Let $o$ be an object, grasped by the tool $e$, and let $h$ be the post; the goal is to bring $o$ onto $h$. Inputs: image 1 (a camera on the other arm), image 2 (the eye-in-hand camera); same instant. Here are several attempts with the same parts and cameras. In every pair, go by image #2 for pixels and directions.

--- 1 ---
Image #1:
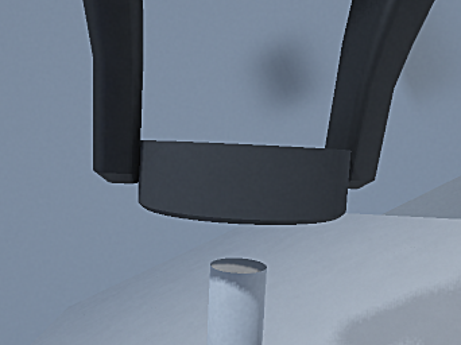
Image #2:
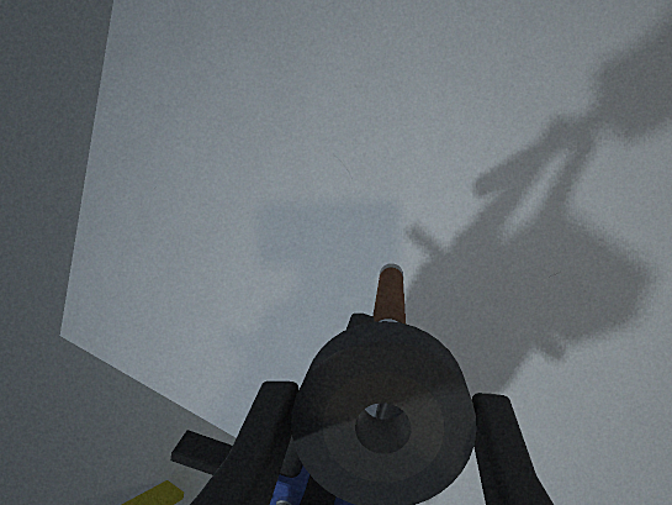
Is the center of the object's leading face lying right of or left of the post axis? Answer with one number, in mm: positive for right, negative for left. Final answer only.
0
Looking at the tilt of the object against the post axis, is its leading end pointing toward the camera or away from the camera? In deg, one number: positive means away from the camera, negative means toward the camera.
0
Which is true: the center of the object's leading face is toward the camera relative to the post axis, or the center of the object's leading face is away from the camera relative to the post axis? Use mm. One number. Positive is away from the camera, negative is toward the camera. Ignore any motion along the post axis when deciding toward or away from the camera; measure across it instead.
0
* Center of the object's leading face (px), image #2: [384, 397]
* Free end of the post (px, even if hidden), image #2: [386, 373]
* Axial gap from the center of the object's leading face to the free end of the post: 10 mm

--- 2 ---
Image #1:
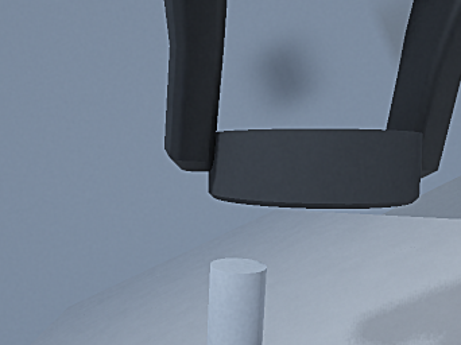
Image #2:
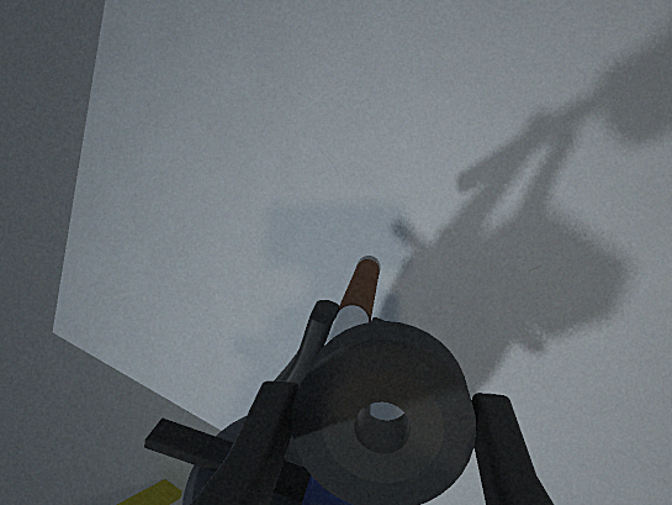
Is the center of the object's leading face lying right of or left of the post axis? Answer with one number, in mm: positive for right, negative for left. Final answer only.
12
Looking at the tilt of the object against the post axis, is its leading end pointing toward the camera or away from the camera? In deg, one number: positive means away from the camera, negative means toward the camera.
1
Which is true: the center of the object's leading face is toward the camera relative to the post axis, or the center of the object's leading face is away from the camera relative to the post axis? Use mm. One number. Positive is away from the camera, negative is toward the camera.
1
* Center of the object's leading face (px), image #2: [385, 397]
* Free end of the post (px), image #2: [342, 355]
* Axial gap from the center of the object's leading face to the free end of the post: 13 mm

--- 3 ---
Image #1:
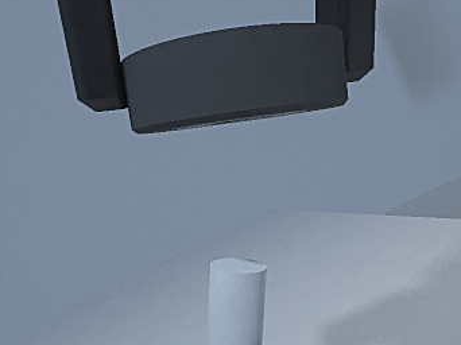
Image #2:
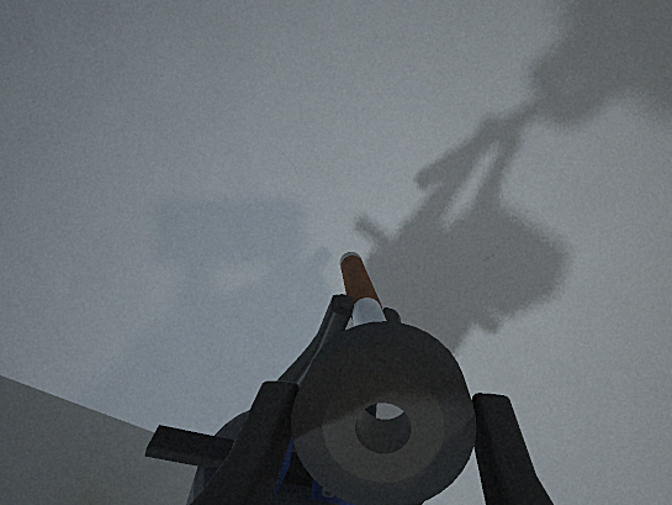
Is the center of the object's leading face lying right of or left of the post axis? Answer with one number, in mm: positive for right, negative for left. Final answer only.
-2
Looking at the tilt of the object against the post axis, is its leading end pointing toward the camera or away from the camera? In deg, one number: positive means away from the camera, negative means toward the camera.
4
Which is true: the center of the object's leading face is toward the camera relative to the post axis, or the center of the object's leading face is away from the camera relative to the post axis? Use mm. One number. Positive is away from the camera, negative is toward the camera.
1
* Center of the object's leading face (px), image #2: [384, 397]
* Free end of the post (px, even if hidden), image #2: [375, 341]
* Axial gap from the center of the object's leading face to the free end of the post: 25 mm

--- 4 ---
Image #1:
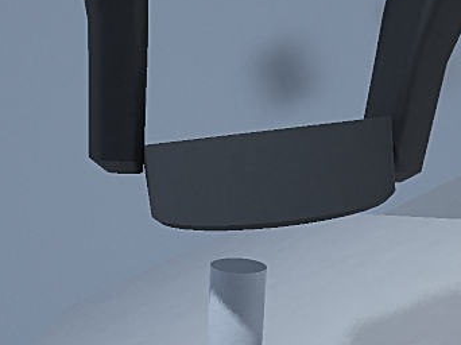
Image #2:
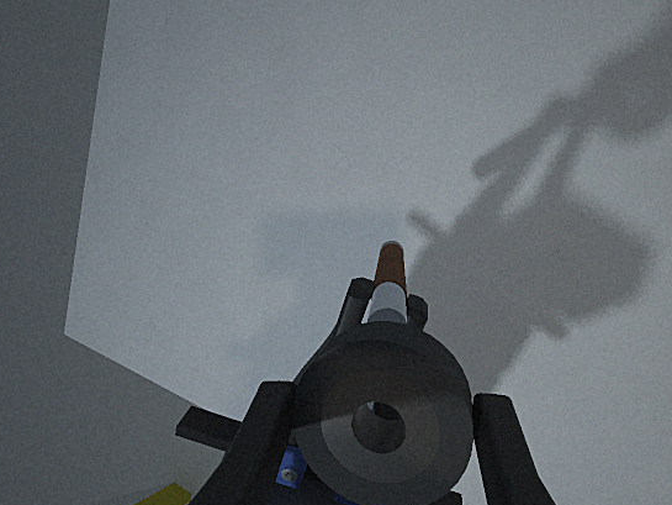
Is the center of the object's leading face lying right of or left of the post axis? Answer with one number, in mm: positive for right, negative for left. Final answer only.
1
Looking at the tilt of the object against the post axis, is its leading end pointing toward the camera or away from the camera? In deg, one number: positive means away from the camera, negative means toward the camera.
0
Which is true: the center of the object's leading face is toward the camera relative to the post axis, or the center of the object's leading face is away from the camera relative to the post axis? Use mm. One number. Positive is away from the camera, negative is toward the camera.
11
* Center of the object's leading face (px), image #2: [389, 397]
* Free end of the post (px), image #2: [386, 327]
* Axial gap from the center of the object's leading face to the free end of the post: 12 mm

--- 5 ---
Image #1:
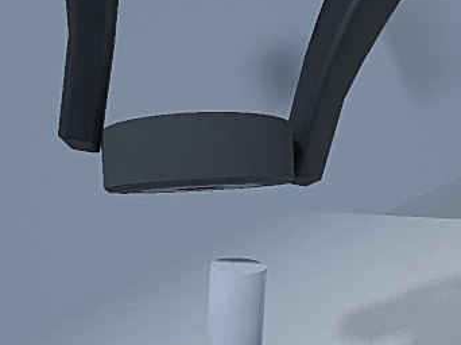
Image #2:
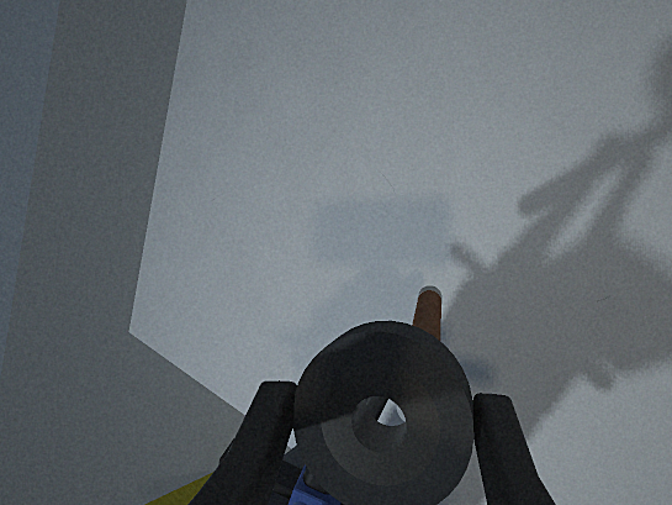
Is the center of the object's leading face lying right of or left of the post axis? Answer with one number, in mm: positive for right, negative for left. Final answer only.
-6
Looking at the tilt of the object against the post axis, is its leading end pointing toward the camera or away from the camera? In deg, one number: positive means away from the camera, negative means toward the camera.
8
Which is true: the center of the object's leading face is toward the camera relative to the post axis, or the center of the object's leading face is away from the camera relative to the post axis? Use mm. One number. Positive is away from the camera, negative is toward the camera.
-8
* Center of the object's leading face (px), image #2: [389, 401]
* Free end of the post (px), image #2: [416, 407]
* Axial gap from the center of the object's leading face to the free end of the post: 13 mm

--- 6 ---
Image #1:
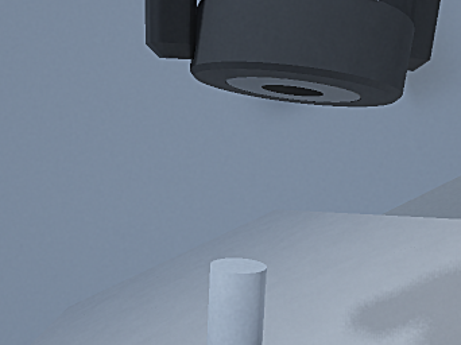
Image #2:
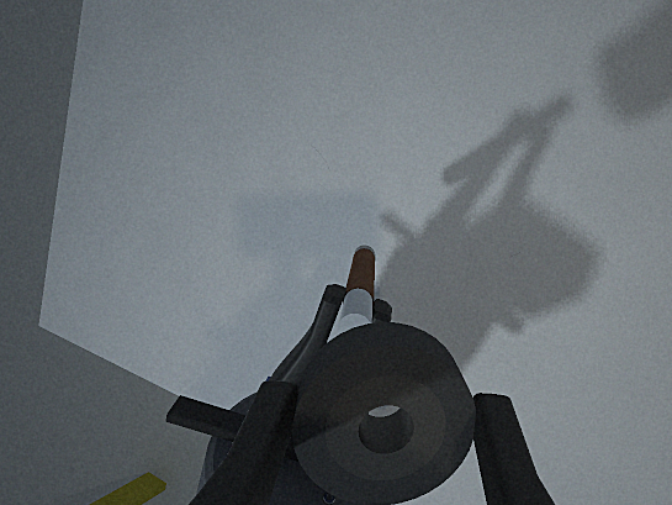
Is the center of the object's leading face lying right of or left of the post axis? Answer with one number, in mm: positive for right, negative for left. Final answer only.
8
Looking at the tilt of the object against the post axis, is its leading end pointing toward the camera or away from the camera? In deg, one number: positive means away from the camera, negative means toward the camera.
-2
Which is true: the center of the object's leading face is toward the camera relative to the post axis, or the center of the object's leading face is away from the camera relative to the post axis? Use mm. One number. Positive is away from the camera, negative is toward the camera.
1
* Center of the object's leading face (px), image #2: [381, 395]
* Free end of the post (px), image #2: [354, 329]
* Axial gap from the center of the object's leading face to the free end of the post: 30 mm
